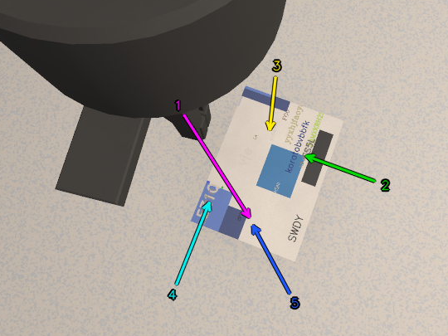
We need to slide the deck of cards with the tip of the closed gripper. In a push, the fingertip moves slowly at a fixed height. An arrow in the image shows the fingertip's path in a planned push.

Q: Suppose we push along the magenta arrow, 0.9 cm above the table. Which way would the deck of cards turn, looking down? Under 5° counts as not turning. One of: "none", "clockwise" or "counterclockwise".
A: counterclockwise
